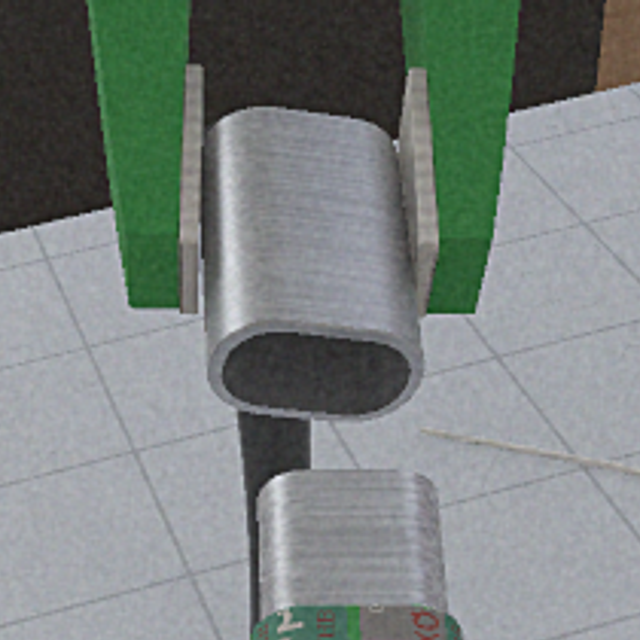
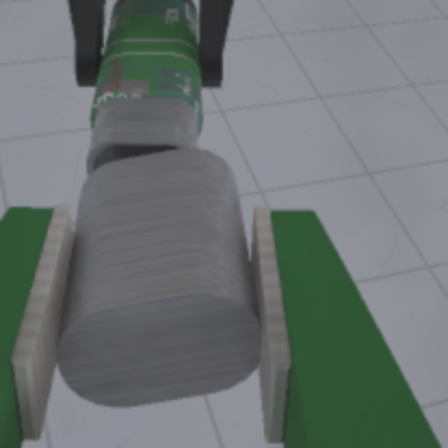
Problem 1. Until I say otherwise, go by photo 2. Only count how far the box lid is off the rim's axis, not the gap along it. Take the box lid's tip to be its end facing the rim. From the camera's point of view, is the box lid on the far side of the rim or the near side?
The near side
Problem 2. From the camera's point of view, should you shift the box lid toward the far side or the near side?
The far side
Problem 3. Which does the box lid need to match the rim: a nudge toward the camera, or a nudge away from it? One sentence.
It needs a nudge away from the camera.
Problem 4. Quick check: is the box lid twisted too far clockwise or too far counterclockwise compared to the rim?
counterclockwise
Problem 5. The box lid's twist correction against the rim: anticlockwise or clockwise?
The twist correction is clockwise.
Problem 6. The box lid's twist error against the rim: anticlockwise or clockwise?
The twist error is anticlockwise.
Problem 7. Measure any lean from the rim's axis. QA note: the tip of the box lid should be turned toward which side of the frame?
Right
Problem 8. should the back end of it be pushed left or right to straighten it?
left
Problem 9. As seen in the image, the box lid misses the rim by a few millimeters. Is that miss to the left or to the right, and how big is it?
To the right, 2.9 mm
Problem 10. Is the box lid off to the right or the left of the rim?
It's off to the right.
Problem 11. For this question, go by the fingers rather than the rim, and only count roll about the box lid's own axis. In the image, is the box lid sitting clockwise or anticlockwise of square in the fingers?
anticlockwise
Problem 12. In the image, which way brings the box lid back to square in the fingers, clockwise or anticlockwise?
clockwise
